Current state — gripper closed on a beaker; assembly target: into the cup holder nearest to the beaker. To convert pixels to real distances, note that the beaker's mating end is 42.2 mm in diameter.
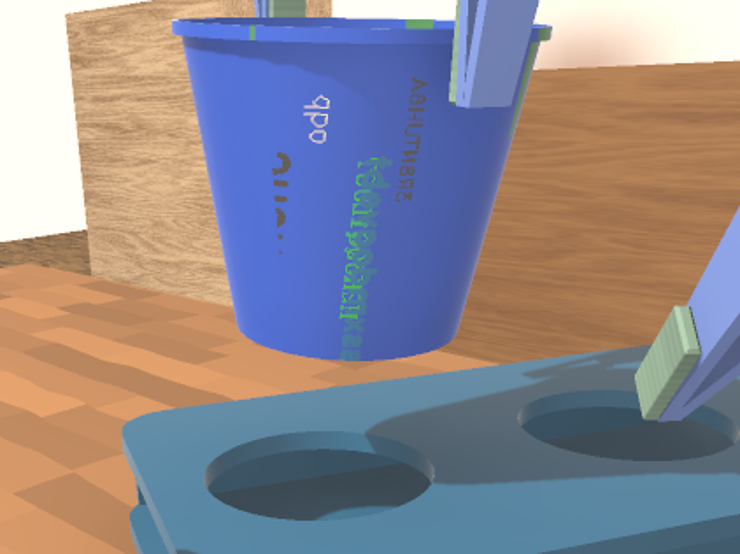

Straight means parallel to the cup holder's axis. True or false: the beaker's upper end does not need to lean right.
true

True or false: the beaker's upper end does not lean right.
false

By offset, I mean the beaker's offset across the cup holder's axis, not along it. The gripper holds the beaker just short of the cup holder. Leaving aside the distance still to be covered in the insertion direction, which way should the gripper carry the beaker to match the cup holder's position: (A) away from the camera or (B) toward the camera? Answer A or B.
B

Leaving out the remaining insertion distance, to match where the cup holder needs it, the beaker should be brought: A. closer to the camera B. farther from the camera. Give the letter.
A

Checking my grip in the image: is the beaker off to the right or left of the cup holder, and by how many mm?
Right, 6 mm

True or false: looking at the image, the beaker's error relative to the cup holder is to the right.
True

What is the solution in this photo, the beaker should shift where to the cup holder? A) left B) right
A

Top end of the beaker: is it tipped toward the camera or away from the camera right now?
toward
